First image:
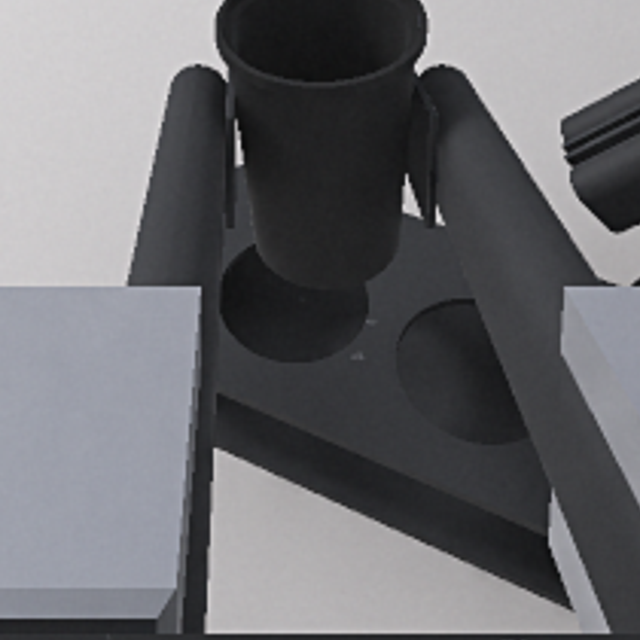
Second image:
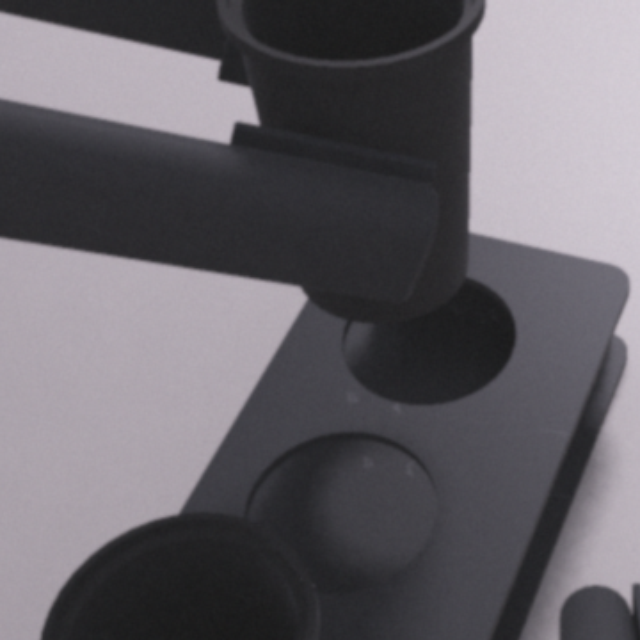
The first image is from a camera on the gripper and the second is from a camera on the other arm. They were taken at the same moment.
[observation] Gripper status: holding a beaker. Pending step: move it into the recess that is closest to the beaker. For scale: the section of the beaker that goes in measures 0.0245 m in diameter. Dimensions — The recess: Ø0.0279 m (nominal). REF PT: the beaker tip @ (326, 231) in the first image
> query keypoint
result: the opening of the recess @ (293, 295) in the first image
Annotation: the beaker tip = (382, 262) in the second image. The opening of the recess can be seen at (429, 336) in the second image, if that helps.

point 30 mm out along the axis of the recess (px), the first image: (295, 180)
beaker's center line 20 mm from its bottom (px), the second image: (370, 149)
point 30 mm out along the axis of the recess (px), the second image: (407, 197)
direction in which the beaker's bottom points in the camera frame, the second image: [-0.02, 0.64, 0.77]
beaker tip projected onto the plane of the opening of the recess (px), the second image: (401, 364)
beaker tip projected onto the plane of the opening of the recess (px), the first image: (323, 317)
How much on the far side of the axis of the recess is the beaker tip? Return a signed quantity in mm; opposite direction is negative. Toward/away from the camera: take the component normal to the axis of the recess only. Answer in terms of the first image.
-4.2
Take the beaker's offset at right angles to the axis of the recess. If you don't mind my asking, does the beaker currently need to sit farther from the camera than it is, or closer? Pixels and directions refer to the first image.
farther
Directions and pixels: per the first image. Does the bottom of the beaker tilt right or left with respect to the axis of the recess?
right
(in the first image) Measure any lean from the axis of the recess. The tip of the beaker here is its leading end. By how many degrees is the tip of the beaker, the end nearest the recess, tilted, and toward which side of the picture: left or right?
3° to the right
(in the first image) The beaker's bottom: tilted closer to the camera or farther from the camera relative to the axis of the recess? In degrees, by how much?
3° closer
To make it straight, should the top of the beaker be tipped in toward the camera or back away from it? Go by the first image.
It should be tipped 3 degrees in toward the camera.
